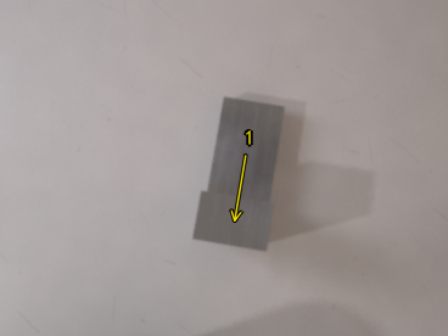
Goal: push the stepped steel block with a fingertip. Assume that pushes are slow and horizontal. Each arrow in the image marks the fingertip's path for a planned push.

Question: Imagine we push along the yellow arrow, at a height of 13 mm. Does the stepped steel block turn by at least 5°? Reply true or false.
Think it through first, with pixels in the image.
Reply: The push goes from (245, 155) to (234, 220).
In the image, it goes mostly down.
The center of mass is at (238, 192).
The push's line passes through the center of mass.
Pushing down, through the center of mass, slides it with almost no turn.
Answer: false
